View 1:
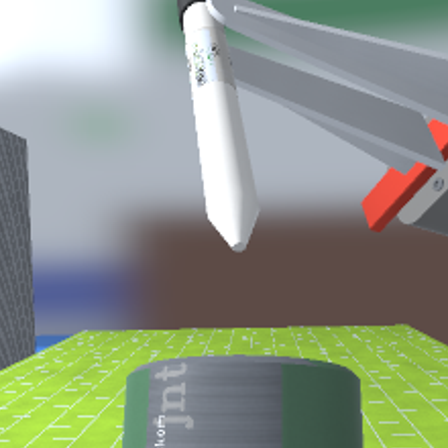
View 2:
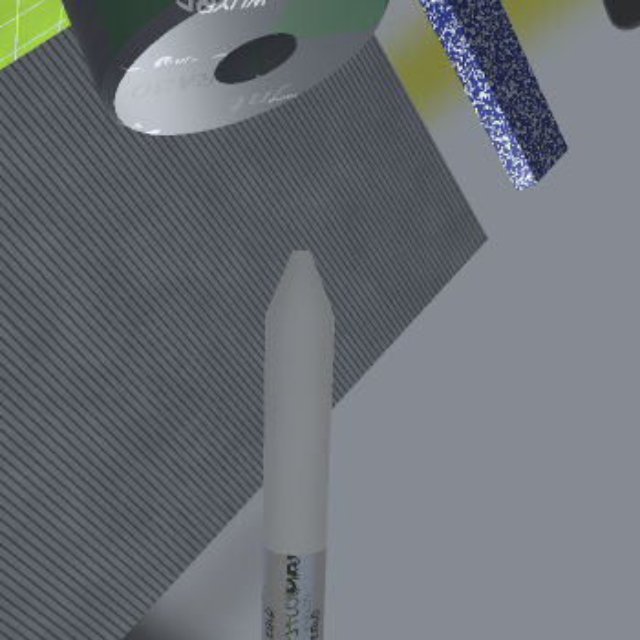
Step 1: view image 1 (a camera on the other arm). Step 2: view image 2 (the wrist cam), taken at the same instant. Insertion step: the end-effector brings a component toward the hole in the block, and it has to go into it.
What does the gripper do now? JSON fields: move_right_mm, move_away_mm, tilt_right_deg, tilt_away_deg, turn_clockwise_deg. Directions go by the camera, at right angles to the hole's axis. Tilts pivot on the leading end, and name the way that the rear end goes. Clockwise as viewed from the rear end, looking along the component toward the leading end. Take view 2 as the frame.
{"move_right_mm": 2.8, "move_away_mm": -2.6, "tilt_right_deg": 21, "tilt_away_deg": 3, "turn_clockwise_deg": 0}
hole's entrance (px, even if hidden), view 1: (255, 375)
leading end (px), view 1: (239, 247)
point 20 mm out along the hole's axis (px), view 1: (256, 282)
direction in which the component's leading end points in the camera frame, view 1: [0.13, 0.79, -0.60]
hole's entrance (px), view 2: (255, 60)
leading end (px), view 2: (301, 251)
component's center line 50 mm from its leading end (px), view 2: (294, 529)
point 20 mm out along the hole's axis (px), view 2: (299, 192)
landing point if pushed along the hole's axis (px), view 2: (241, 73)
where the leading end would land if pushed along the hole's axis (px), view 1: (237, 375)
